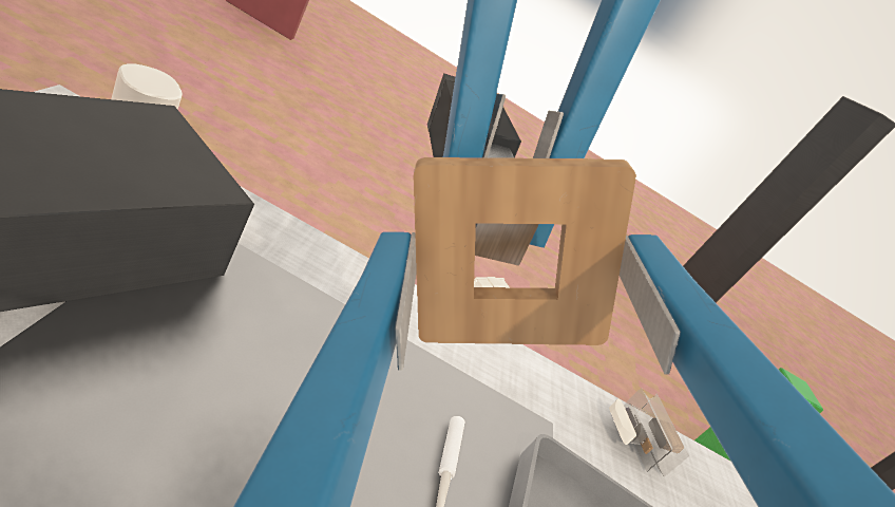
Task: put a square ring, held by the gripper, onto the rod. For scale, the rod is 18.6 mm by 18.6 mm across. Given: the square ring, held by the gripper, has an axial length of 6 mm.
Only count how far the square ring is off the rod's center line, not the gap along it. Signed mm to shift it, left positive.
2.1 mm
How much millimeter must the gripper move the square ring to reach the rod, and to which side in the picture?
2.1 mm to the left
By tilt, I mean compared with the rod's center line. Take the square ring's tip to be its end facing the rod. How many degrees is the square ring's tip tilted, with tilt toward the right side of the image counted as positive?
5°
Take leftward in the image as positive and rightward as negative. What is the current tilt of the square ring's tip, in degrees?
-5°
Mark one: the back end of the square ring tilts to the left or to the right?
left
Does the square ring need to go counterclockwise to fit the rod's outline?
No
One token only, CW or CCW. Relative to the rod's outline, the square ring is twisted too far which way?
CCW
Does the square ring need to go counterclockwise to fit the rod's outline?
No
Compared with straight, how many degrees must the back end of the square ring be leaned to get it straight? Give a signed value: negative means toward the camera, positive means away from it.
+6°
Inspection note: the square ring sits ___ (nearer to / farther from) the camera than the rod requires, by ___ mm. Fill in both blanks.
Nearer to, 2.7 mm
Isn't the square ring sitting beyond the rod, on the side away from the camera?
No
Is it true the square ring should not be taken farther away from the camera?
No
